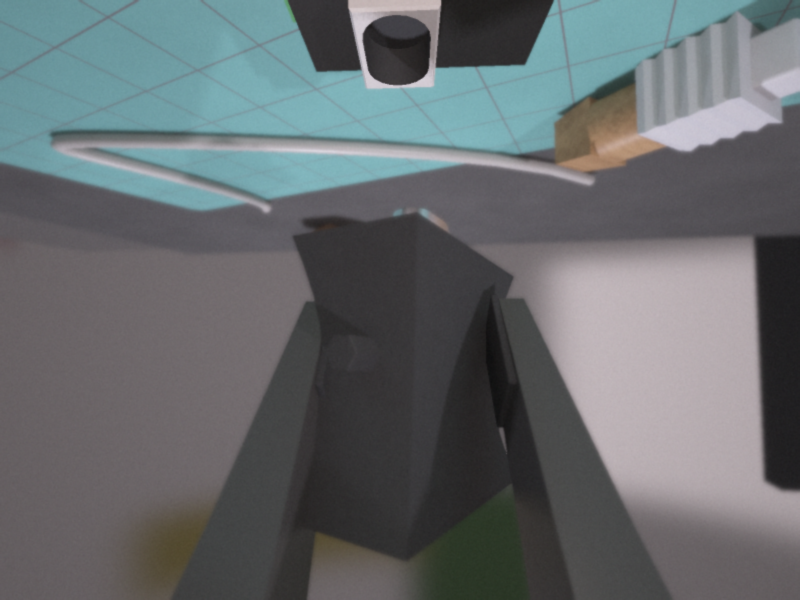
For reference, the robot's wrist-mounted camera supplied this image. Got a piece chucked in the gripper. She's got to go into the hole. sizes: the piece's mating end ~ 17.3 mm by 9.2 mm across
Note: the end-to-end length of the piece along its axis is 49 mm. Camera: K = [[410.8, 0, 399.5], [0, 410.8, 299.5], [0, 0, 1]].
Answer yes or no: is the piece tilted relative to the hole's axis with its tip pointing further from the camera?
Yes

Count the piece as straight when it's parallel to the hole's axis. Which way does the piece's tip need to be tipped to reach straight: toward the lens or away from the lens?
Toward the lens, by 7°.

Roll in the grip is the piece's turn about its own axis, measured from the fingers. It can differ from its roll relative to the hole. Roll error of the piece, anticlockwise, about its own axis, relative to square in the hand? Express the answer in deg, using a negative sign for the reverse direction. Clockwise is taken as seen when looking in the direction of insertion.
30

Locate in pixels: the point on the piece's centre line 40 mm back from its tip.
(414,442)

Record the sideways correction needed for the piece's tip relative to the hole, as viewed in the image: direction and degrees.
Left, 3°

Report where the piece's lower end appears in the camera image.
(421,220)

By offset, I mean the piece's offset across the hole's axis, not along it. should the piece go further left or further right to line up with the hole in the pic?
further left

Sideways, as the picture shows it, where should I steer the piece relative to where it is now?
Further left

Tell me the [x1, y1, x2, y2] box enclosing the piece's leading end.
[393, 207, 446, 230]

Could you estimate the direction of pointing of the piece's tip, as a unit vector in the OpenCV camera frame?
[0.03, -0.99, 0.15]

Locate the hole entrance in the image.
(397,54)

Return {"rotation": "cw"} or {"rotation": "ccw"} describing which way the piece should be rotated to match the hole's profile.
{"rotation": "cw"}

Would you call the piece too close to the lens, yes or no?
No

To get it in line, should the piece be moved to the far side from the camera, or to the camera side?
To the camera side, 4.6 mm.

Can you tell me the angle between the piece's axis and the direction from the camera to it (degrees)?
70°

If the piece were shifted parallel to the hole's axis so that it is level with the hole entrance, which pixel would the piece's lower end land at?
(419,69)

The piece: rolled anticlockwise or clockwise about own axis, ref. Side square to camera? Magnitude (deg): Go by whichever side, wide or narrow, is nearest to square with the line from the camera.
Anticlockwise, 30°

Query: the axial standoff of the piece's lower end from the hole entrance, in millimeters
28.7 mm
